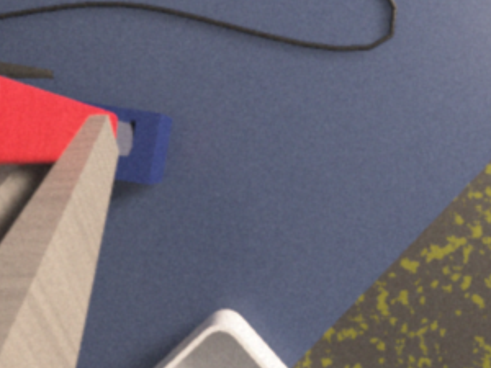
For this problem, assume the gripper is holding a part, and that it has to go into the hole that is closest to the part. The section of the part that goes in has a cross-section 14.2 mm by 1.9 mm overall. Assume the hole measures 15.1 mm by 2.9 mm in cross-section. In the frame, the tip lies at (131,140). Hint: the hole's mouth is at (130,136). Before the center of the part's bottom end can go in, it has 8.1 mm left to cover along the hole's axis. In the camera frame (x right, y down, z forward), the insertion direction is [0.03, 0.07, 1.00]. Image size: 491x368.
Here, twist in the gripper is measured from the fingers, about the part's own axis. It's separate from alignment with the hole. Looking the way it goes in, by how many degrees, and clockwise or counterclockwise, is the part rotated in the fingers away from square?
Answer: It's rotated 6° clockwise away from square.
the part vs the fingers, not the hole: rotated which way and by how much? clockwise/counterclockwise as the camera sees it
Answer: clockwise, 6°
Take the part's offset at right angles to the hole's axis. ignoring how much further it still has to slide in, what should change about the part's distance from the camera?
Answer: make it farther
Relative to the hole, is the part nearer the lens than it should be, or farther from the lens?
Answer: Nearer
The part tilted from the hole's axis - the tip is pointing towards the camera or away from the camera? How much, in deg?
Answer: Away, 3°
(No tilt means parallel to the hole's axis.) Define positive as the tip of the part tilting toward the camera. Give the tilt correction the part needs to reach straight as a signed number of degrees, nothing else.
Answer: 3
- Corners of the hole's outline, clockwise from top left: (129,120), (135,121), (130,152), (124,151)
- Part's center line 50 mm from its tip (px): (96,135)
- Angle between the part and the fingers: 39°
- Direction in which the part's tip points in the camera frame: [-0.02, 0.07, 1.00]
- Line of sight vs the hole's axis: 17°
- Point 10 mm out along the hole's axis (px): (123,135)
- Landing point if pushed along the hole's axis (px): (136,141)
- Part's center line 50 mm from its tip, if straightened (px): (89,134)
